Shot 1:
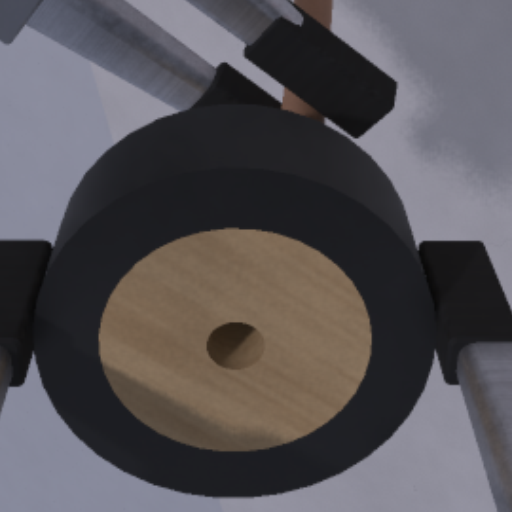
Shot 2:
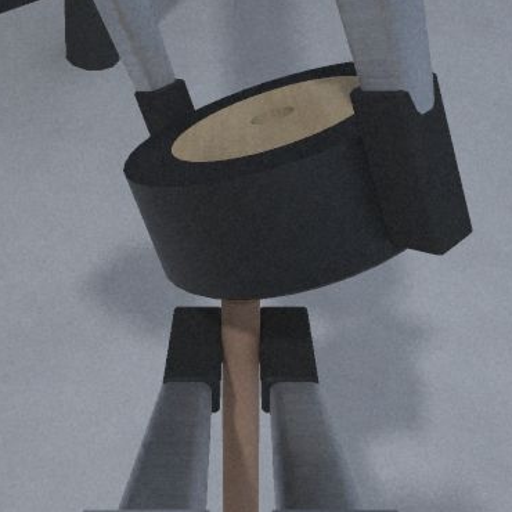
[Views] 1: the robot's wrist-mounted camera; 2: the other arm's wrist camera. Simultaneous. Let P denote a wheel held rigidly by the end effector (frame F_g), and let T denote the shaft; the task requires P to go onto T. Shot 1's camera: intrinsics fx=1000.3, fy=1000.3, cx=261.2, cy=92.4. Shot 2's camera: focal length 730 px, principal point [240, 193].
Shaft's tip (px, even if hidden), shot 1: [299, 153]
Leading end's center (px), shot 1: [236, 263]
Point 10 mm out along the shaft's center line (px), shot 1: [295, 199]
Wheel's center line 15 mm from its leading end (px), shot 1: [235, 322]
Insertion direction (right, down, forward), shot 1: [0.09, -0.66, 0.75]
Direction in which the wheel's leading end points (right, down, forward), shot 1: [-0.02, -0.40, 0.92]
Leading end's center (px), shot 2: [305, 218]
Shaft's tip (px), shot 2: [240, 297]
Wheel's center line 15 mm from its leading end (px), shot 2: [281, 143]
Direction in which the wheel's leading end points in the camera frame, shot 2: [0.31, 0.89, 0.34]
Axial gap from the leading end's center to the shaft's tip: 16.5 mm
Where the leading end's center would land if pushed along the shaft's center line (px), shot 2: [303, 301]
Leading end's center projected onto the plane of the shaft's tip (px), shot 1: [246, 185]

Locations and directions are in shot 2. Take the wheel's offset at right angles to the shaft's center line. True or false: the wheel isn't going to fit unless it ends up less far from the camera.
False

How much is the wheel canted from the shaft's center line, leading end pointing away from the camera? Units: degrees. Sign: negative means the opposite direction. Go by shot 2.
6

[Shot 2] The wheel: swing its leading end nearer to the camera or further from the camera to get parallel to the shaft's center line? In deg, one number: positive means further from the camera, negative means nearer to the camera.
-6

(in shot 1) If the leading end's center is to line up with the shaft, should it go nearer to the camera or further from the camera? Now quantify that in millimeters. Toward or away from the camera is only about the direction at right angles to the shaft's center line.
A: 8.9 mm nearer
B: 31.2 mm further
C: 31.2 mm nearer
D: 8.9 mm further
A

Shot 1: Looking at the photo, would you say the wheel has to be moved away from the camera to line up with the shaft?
No
